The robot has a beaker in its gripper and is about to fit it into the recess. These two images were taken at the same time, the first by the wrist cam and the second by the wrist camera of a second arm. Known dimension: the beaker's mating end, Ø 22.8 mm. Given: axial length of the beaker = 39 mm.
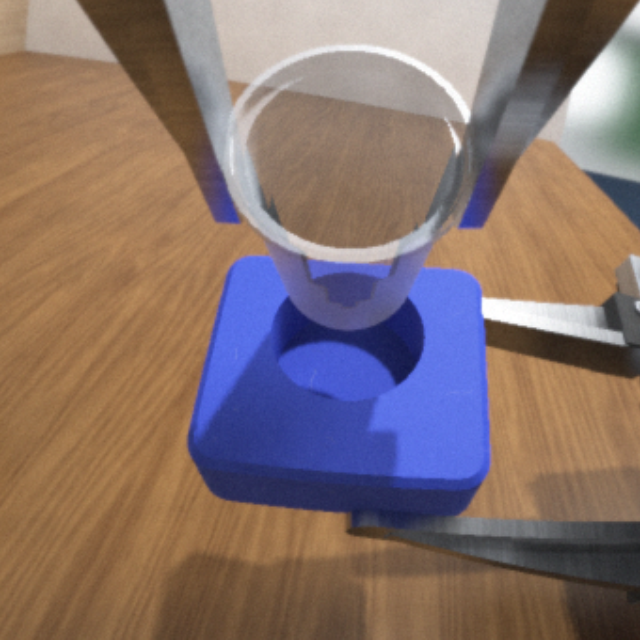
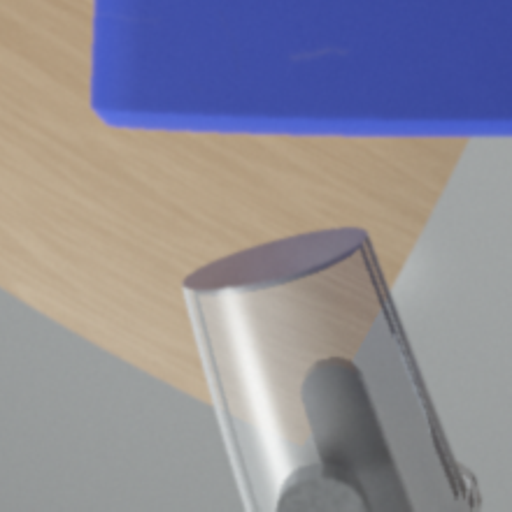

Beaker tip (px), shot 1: x=348, y=266
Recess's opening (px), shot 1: x=348, y=332
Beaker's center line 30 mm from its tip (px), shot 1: x=350, y=178
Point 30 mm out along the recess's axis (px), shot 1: x=351, y=225
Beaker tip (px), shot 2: x=274, y=257
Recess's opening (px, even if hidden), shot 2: x=297, y=117
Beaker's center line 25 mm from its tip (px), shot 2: x=334, y=438
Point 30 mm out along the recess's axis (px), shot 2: x=294, y=360
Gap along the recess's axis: 16.9 mm
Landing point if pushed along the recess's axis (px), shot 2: x=276, y=117
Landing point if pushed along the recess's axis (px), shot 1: x=346, y=321

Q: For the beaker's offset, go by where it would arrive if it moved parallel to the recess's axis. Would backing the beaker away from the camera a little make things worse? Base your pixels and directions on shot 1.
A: Yes

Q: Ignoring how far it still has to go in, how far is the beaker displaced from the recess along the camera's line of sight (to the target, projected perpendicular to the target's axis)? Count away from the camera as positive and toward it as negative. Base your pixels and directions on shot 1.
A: +2.5 mm

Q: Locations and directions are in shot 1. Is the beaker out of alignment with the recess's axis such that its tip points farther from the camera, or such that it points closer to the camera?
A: Farther

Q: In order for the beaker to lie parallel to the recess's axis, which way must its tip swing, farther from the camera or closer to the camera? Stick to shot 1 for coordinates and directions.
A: Closer

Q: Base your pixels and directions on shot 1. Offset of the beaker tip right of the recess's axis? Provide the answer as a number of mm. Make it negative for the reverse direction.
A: -0.3

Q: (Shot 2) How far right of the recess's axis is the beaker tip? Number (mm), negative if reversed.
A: -2.5

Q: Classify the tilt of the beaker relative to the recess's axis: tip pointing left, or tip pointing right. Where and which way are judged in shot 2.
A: Left

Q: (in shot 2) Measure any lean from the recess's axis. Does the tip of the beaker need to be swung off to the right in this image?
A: Yes.
